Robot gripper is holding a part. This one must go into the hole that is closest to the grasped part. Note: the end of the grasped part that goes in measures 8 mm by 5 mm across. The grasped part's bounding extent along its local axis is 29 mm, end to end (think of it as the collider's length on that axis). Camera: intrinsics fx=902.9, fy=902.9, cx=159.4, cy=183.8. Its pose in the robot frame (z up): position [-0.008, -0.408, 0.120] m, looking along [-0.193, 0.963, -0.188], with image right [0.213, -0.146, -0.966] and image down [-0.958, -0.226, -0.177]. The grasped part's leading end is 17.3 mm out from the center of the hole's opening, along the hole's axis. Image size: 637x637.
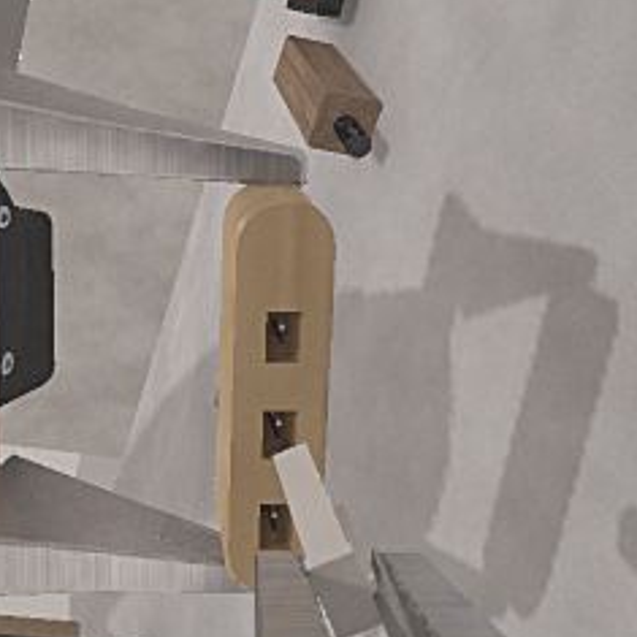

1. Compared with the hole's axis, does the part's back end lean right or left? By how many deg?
Right, 1 deg
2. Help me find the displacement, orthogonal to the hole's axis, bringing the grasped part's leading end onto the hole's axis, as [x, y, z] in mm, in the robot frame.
[-3.0, -0.1, -0.6]
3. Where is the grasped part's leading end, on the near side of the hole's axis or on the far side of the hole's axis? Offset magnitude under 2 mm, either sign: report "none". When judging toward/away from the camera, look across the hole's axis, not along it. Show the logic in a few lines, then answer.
Tip at [299, 472], hole at [279, 434]
Gap along the axis ≈ 17.3 mm
Pushed straight in, it lands at [280, 417]
Its miss has a component of 16.7 px to the near side
Scale that way ≈ 5.72 px/mm
Offset = 16.7 / 5.72 = 2.9 mm
Answer: Near side
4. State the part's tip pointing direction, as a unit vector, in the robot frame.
[-0.04, 0.99, -0.13]
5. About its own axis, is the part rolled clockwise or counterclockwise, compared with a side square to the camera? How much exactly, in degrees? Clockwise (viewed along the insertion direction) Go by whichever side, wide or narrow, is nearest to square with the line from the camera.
Counterclockwise, 3 deg
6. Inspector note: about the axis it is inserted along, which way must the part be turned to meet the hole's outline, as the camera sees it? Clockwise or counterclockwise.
clockwise
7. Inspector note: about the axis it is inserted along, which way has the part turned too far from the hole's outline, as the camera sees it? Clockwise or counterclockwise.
counterclockwise
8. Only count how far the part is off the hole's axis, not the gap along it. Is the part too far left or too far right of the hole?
right
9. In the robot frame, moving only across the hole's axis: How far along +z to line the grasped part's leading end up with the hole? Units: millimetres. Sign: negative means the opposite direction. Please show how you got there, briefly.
Move right ≈ -1.0 mm, along [0.51, -0.11, -0.85]
Move to the far side ≈ 2.9 mm, along [-0.86, -0.06, -0.51]
z: -1.0 × -0.85 + 2.9 × -0.51 = -0.6 mm
Answer: -0.6
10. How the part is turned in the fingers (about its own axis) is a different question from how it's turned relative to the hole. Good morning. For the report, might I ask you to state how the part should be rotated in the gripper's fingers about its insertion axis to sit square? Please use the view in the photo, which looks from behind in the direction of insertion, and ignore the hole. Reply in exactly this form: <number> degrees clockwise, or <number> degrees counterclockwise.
24 degrees clockwise
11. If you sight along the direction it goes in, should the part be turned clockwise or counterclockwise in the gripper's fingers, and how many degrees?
Clockwise, 24 degrees
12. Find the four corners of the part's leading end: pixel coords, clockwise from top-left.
[272, 454], [305, 441], [325, 489], [293, 502]
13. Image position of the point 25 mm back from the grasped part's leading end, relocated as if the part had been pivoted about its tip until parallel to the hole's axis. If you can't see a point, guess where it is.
[336, 584]
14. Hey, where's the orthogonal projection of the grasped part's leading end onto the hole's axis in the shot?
[298, 492]
